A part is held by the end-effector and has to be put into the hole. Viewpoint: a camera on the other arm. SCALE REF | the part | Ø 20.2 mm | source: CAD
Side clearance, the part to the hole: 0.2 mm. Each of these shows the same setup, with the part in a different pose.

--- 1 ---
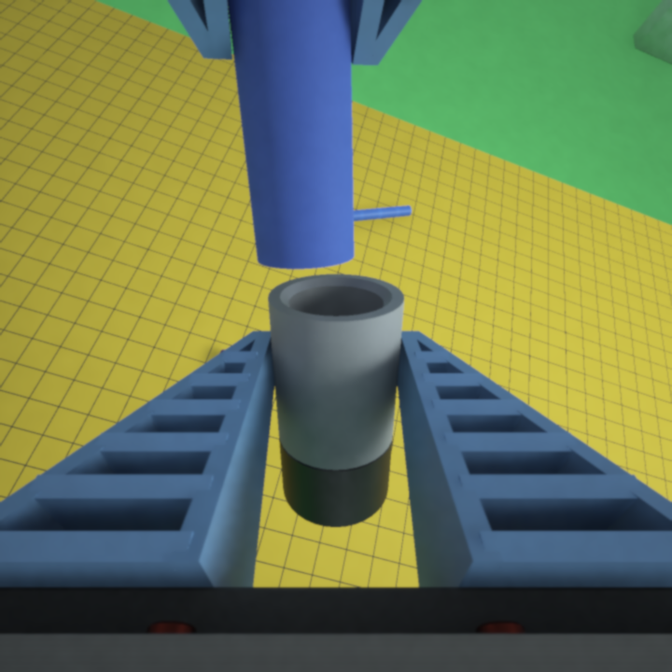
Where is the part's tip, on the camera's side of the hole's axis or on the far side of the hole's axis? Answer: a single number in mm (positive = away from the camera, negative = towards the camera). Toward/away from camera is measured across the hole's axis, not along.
2.1
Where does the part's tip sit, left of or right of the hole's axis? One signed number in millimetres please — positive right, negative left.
-6.3
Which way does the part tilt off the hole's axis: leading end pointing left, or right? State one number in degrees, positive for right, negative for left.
2.0
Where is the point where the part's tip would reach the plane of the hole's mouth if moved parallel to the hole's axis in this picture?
[307, 291]
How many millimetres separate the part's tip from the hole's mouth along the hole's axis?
7.5 mm

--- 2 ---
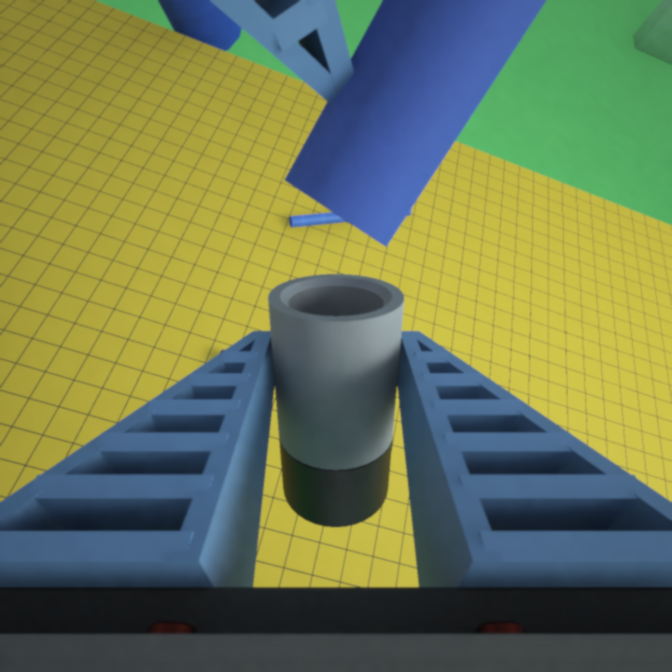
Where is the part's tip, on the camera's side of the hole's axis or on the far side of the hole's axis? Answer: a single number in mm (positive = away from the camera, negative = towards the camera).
-10.6
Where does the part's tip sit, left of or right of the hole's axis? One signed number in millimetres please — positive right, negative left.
0.0
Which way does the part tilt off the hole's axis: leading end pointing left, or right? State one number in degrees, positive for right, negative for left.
-31.9
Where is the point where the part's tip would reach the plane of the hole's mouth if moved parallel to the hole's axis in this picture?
[336, 313]
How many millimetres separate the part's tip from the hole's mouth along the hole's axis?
18.2 mm

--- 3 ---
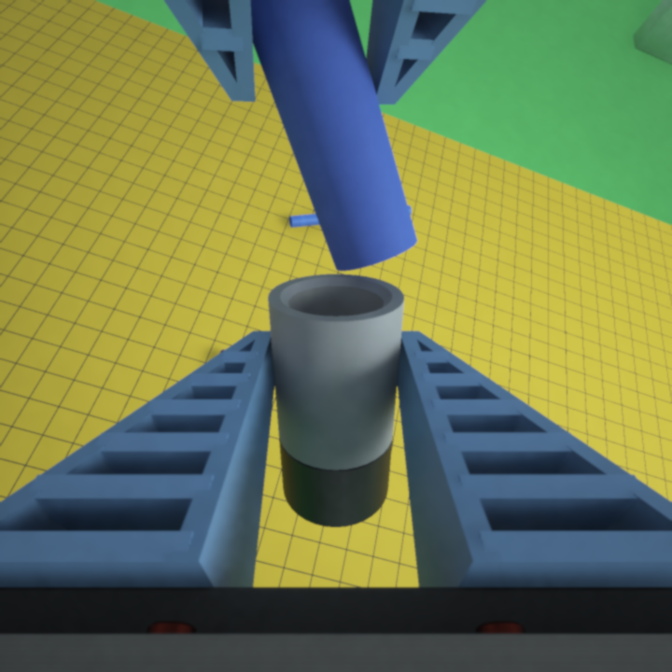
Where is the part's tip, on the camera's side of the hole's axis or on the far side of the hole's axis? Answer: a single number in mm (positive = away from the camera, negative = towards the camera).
13.5
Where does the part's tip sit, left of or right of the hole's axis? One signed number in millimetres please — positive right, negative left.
8.6
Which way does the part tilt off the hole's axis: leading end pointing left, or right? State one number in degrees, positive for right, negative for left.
20.4
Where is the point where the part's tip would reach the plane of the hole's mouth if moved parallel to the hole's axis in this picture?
[374, 275]
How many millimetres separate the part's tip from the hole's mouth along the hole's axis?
5.4 mm

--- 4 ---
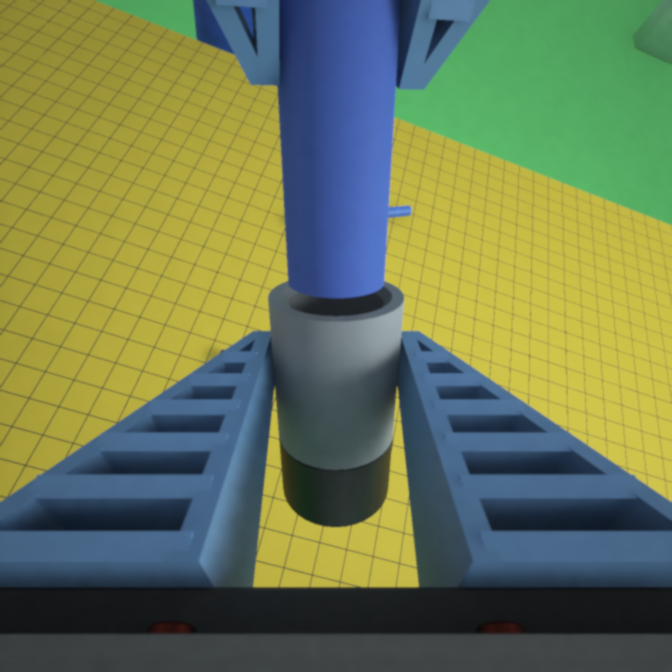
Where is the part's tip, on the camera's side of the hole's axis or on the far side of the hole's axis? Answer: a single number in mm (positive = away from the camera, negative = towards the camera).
0.0
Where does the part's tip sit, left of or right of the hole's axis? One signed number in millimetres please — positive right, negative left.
0.0
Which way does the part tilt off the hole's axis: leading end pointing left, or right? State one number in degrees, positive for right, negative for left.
0.0
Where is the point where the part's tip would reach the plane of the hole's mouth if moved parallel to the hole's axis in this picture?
[336, 294]
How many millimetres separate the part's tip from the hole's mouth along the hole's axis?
2.9 mm

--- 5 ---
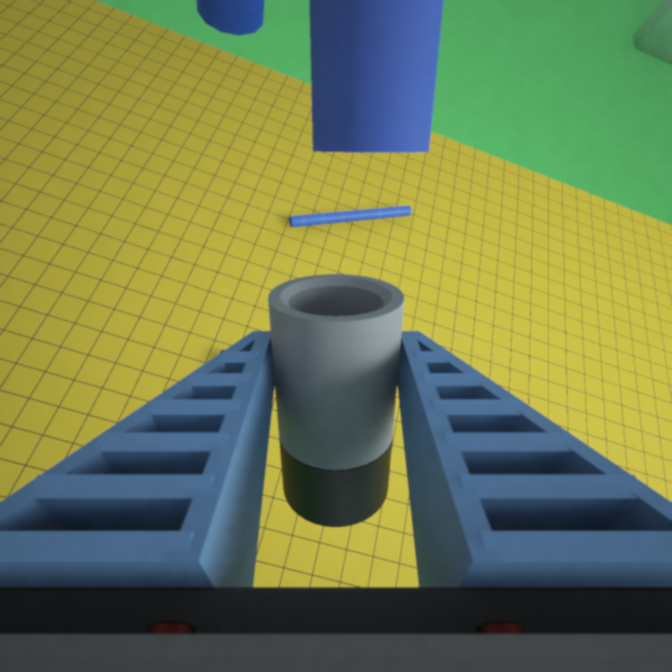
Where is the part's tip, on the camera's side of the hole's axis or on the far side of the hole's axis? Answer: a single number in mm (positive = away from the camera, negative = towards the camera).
-3.1
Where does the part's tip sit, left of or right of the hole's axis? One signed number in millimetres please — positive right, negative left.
6.0
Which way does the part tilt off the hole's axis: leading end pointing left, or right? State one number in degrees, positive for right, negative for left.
0.0
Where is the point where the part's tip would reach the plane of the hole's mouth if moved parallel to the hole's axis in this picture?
[364, 299]
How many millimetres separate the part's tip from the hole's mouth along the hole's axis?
27.7 mm

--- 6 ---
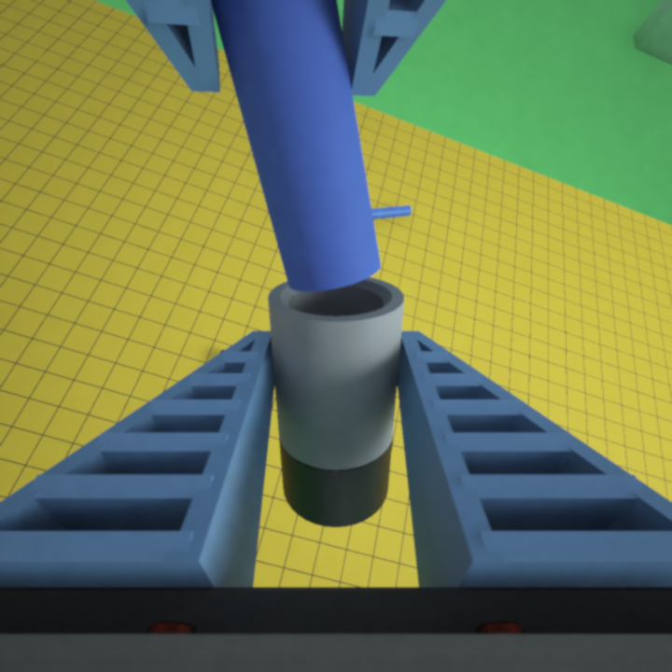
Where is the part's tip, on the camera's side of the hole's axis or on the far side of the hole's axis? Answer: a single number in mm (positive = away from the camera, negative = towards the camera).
2.1
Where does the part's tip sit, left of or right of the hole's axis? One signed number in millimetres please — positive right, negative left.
-0.4
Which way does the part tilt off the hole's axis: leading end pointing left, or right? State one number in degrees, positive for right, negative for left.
12.1
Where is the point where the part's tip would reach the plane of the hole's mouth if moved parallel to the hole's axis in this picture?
[334, 290]
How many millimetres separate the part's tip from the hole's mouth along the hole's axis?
3.8 mm

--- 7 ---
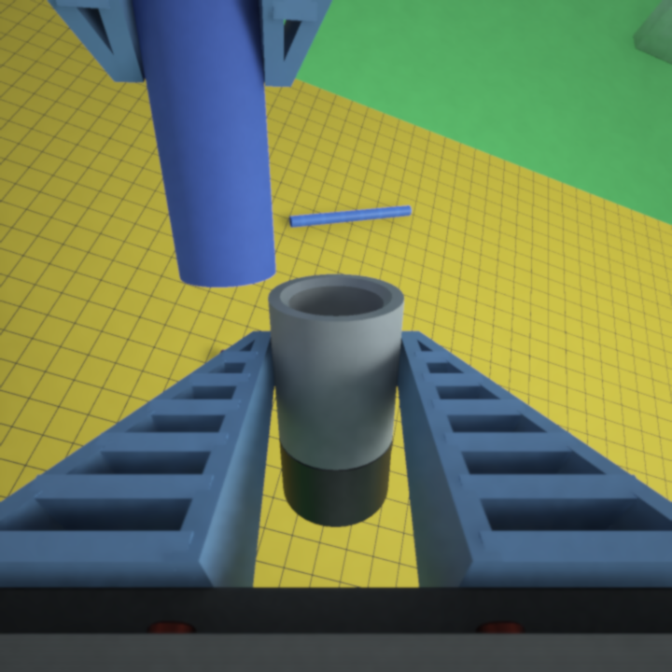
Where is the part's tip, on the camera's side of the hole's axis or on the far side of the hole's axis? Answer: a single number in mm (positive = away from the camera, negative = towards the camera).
6.3
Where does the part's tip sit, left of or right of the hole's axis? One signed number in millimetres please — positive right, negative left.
-22.6
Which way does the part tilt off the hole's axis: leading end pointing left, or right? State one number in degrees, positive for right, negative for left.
-0.2
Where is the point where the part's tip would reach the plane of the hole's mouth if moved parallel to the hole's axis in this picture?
[231, 289]
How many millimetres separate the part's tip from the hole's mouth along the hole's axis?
3.7 mm

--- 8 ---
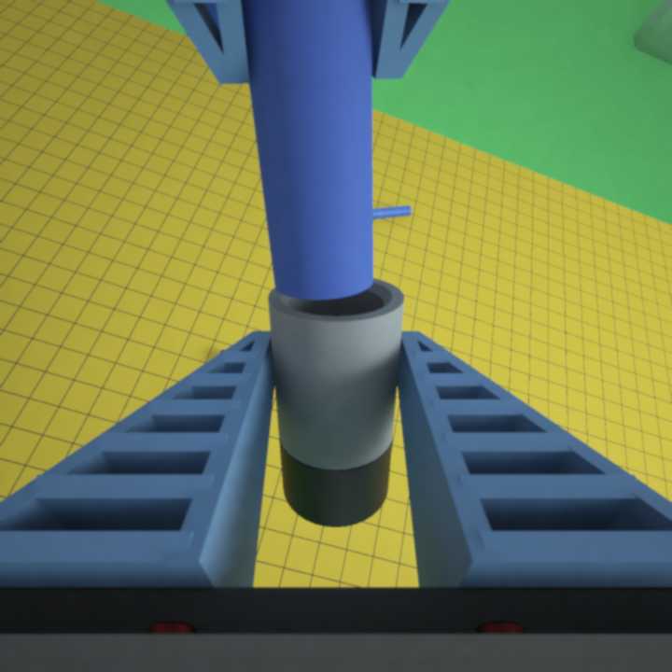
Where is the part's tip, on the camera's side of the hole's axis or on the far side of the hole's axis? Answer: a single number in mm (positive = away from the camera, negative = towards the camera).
-2.0
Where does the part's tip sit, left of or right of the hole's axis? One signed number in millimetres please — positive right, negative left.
-2.5
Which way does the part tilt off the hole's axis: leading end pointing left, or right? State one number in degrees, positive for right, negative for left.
3.0
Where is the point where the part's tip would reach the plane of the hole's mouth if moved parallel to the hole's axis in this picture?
[324, 297]
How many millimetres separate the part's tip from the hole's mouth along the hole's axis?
3.5 mm
